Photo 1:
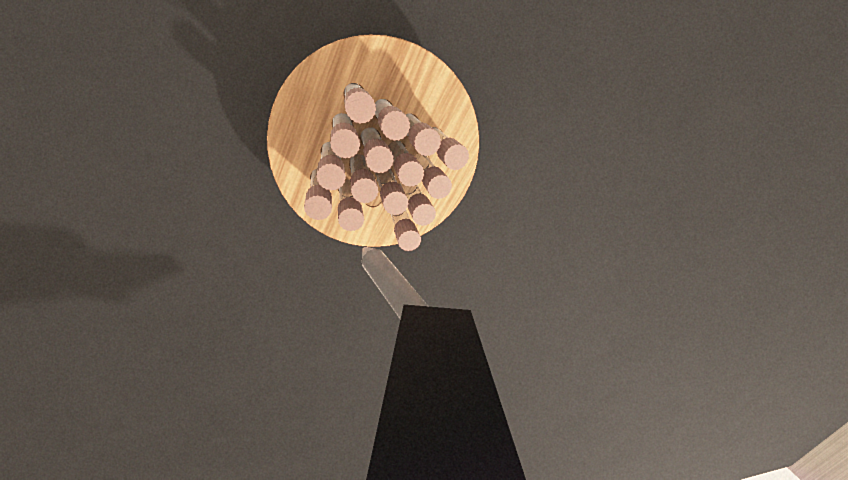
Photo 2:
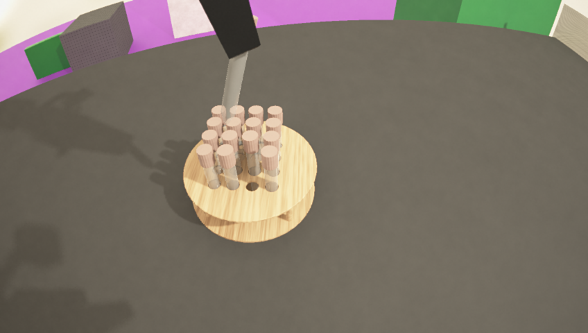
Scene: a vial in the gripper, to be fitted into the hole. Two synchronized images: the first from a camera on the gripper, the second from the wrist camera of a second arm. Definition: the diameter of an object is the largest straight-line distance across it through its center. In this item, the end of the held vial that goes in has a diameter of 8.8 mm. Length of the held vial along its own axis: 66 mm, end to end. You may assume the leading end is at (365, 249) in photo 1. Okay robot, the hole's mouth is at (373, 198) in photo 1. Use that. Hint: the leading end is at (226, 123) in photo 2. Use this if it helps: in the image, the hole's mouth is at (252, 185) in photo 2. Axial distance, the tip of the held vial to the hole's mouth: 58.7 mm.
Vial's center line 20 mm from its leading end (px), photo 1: (387, 277)
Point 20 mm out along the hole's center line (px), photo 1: (377, 214)
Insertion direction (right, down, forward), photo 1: [-0.24, -0.50, 0.83]
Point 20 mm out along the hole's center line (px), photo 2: (249, 167)
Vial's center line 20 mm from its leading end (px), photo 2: (231, 94)
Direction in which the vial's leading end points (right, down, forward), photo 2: [-0.27, 0.73, 0.63]
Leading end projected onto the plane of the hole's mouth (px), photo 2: (238, 185)
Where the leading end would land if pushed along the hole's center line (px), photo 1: (355, 191)
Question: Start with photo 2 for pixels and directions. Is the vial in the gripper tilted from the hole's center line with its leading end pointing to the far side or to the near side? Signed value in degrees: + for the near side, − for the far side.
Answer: 3
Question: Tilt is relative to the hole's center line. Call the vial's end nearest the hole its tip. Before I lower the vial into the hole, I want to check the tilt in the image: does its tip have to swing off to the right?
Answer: Yes
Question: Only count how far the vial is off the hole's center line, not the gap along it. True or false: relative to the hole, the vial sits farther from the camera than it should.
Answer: True
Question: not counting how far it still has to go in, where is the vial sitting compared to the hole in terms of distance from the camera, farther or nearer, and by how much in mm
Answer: farther, 3.1 mm
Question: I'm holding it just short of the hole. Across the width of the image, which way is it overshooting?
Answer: To the left.
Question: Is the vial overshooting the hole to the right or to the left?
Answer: left
